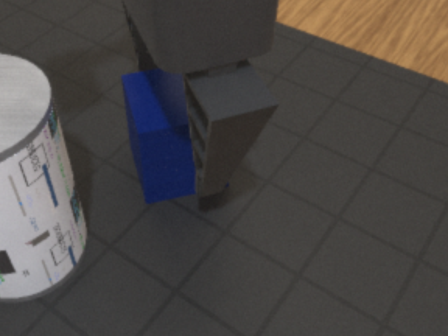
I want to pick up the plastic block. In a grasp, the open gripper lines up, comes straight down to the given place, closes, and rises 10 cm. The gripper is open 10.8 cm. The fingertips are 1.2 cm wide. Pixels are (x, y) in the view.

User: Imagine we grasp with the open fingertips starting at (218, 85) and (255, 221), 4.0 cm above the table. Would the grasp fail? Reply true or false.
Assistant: true
